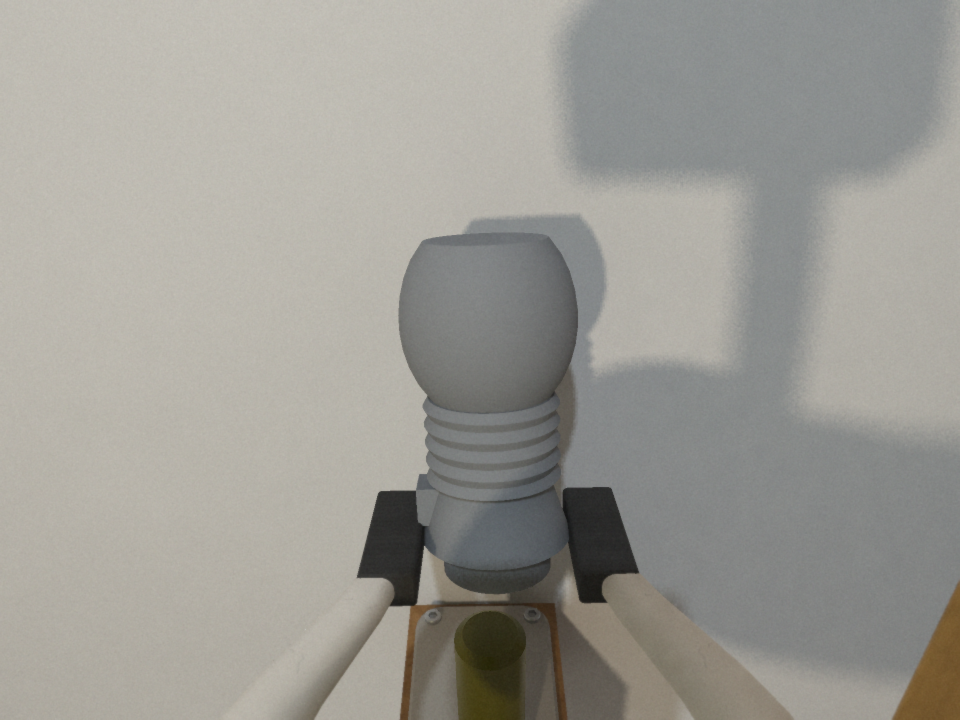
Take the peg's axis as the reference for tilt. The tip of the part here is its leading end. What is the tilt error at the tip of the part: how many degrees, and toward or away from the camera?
16.6° toward the camera
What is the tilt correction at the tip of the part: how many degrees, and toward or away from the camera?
16.6° away from the camera
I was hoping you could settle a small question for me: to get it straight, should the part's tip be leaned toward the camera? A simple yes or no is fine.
No
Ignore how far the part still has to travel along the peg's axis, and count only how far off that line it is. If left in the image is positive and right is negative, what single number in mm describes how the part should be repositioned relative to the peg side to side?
+1.9 mm
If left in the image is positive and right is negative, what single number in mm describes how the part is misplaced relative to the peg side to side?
-1.9 mm
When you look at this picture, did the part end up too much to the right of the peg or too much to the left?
right
